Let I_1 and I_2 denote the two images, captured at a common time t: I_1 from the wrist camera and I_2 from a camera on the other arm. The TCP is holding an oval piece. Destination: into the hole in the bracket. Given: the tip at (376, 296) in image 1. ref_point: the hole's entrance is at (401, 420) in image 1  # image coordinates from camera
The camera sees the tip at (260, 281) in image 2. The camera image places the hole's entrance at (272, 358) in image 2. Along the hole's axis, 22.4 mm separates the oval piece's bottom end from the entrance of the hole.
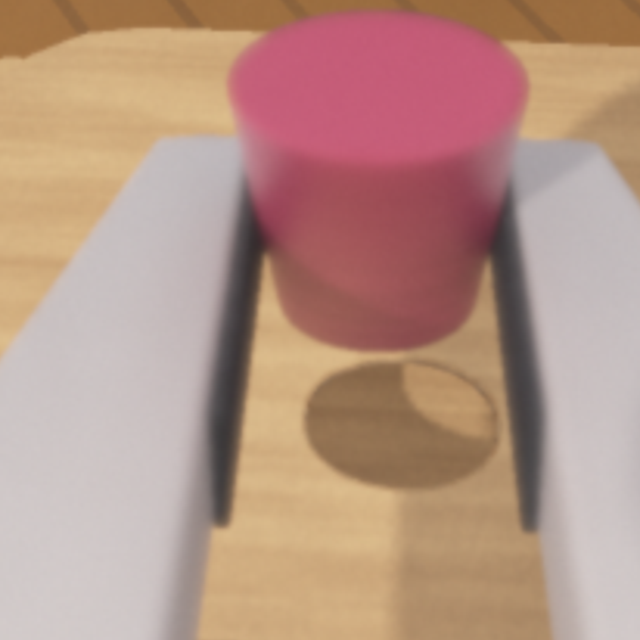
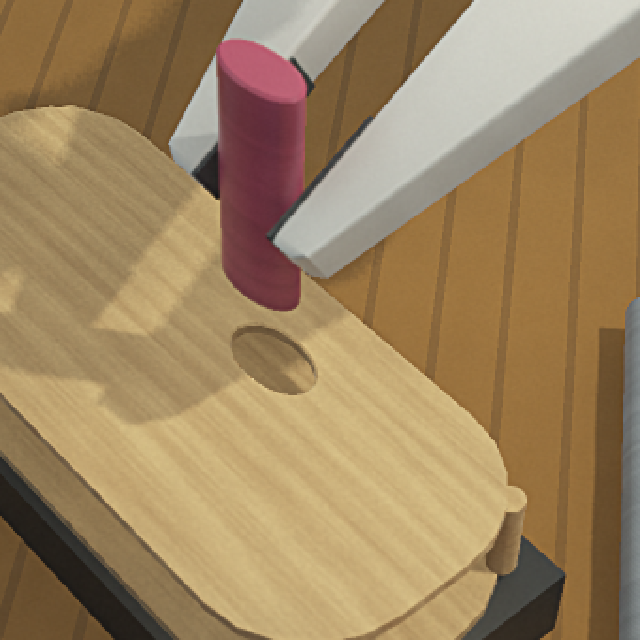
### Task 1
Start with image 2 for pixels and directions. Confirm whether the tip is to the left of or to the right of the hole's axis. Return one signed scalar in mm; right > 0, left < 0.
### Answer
-1.5
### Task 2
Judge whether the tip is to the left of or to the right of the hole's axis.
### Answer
left
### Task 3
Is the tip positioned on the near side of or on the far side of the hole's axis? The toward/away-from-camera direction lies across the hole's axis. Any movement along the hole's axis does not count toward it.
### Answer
near side
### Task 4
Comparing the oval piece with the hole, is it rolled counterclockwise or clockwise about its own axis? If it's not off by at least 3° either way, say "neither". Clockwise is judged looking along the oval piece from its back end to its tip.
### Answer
neither
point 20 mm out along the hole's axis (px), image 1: (410, 365)
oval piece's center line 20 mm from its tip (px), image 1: (377, 210)
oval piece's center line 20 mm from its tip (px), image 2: (260, 181)
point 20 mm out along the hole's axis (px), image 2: (270, 270)
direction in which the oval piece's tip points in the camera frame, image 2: [-0.06, 0.63, 0.77]
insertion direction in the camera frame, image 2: [-0.04, 0.63, 0.77]
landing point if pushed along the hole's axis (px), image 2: (264, 380)
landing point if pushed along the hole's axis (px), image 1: (372, 367)
